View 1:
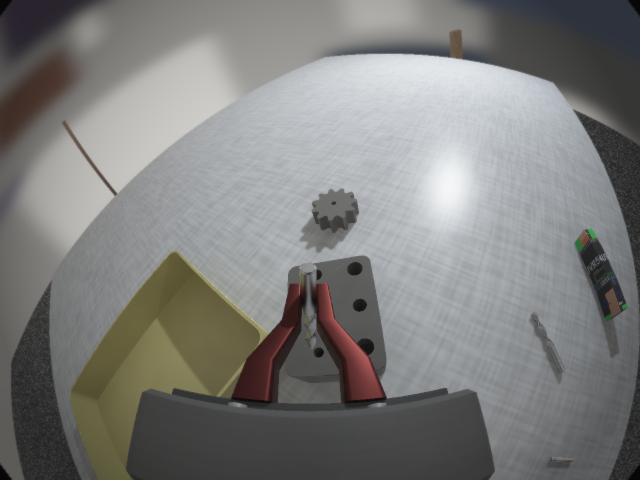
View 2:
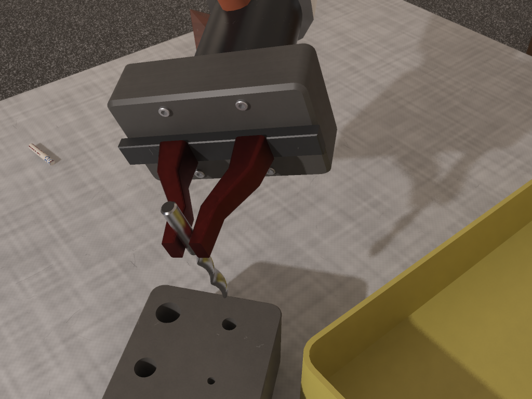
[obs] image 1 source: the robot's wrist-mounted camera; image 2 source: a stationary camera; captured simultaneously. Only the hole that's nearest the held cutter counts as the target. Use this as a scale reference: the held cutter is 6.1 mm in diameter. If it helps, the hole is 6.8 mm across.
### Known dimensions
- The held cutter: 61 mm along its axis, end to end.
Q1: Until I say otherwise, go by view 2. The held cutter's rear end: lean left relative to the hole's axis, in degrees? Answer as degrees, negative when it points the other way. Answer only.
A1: 17
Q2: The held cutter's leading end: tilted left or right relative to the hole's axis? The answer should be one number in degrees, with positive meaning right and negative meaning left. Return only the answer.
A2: 17
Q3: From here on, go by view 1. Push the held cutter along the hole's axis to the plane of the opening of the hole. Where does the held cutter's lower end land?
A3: (320, 352)
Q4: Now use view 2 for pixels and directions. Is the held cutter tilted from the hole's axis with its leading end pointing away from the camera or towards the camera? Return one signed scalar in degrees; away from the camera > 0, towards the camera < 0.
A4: 6
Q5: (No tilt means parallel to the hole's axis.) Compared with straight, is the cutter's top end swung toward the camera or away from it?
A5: The top end is swung toward the camera.
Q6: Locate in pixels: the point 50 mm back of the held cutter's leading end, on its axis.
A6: (179, 224)
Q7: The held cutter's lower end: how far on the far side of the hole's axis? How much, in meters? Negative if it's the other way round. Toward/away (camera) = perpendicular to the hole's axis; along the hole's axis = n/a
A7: 0.001
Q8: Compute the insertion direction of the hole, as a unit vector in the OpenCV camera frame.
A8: [0.00, 0.73, 0.68]
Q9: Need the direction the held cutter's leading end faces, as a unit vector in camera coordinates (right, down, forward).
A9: [0.28, 0.61, 0.74]
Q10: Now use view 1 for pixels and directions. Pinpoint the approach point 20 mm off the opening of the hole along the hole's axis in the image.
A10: (310, 344)
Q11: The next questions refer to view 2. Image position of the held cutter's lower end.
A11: (225, 291)
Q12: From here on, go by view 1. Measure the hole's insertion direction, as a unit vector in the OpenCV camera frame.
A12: [0.23, 0.62, 0.75]
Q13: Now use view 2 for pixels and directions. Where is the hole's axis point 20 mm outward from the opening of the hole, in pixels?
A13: (227, 296)
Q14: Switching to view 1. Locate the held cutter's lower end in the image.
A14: (310, 344)
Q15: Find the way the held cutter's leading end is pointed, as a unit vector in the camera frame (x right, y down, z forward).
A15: [-0.01, 0.78, 0.63]
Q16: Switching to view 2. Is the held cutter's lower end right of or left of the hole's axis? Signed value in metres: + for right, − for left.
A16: -0.001
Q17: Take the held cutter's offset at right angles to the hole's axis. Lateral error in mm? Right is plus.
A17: -1 mm
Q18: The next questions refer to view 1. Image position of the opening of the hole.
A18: (318, 352)
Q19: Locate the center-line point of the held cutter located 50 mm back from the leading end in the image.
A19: (308, 286)
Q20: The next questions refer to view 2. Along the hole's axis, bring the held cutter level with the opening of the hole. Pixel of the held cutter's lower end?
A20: (227, 323)
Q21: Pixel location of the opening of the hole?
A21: (229, 323)
